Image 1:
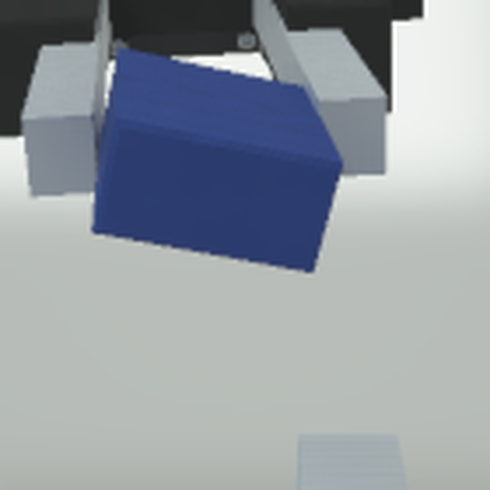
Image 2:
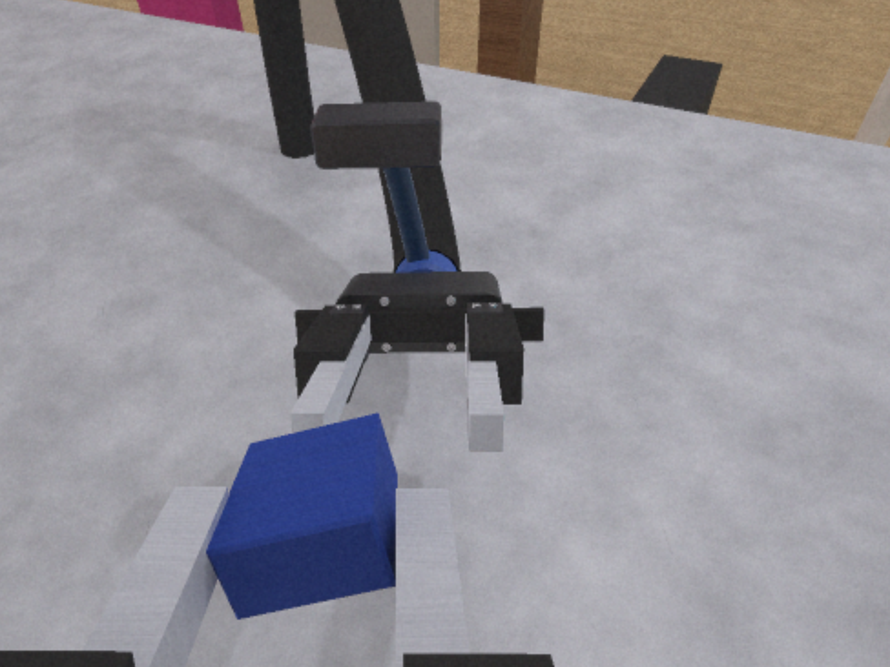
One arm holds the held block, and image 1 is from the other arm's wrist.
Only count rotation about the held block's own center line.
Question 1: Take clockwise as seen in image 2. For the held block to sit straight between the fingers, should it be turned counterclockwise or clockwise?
Clockwise
